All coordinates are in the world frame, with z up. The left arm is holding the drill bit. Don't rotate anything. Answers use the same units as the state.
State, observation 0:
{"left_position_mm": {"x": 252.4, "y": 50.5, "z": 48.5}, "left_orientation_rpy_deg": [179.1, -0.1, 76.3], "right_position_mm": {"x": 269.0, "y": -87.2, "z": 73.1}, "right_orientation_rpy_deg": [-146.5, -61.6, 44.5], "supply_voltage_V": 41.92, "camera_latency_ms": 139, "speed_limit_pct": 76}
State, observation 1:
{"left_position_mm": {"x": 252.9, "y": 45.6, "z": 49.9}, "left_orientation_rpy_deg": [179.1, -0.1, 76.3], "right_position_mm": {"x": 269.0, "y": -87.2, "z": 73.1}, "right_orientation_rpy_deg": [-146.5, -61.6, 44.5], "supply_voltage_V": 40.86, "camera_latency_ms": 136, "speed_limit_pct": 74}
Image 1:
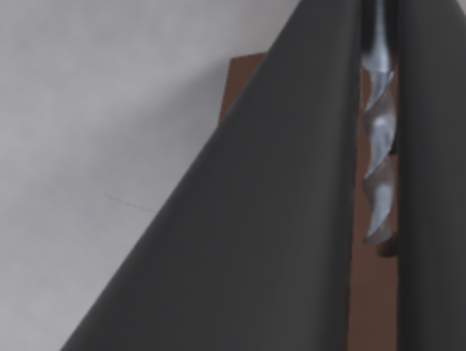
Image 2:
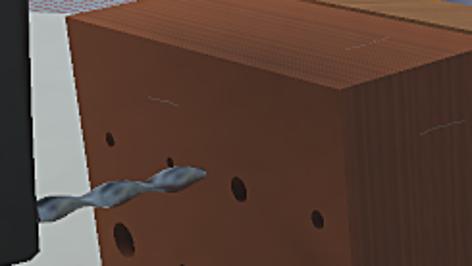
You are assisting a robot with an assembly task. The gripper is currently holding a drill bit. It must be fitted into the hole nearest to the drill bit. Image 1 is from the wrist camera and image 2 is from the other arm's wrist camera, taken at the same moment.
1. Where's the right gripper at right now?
{"x": 269.0, "y": -87.2, "z": 73.1}
